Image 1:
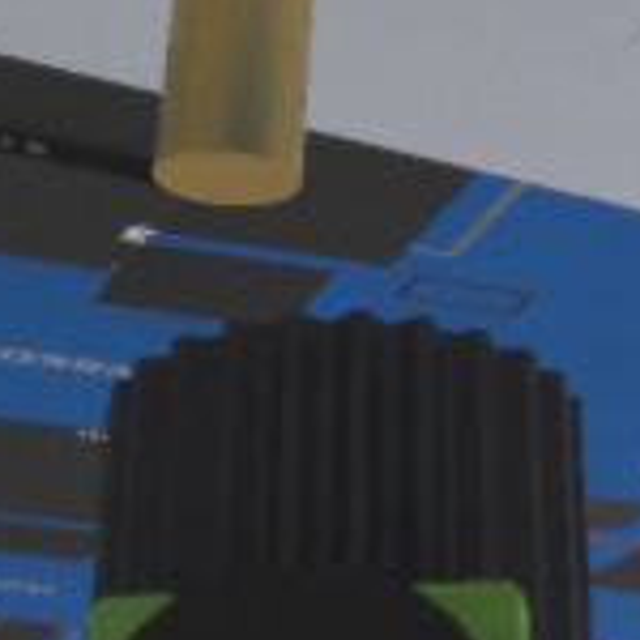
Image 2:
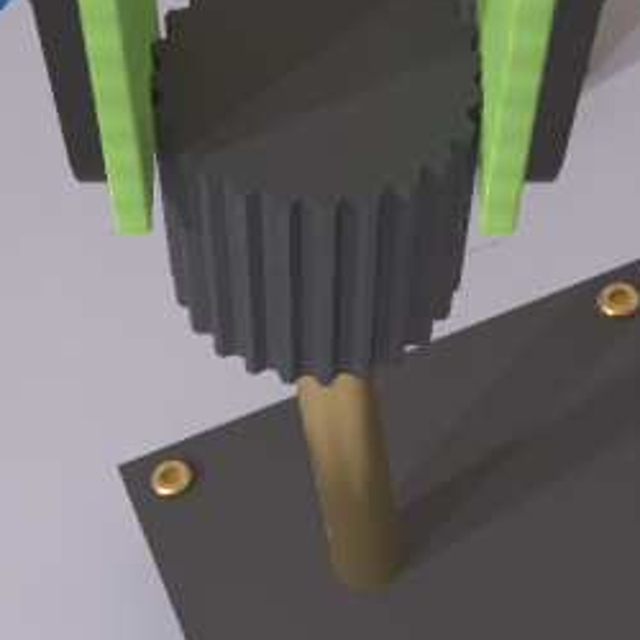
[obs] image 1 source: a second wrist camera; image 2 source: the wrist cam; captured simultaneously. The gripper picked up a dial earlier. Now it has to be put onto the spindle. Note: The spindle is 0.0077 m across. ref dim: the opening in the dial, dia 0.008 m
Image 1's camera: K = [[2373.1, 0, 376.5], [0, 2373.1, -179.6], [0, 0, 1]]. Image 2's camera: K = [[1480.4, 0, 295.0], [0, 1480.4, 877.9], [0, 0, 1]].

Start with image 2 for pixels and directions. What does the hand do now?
Swing the dial's rear end 7° left and 5° to the far side, pivoting on its leading end. Move the dial 7.2 mm to the far side. Then slide it straight on.
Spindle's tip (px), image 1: (226, 179)
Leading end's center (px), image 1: (344, 417)
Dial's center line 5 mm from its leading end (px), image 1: (343, 517)
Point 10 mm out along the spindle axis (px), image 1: (209, 367)
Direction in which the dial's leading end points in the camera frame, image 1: [0.01, -0.79, 0.62]
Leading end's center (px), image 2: (316, 262)
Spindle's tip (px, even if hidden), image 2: (323, 308)
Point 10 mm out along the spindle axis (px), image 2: (308, 221)
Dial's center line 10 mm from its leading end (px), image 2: (316, 166)
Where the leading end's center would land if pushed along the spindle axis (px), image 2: (335, 372)
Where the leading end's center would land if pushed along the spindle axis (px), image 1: (360, 172)
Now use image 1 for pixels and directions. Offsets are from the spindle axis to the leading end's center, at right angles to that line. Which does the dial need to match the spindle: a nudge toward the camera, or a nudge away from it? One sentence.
It needs a nudge away from the camera.
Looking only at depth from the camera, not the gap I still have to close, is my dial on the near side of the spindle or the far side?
It's on the near side.
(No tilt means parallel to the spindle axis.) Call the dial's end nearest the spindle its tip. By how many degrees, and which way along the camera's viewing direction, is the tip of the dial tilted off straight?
8° away from the camera
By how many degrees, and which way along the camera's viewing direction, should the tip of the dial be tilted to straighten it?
8° toward the camera
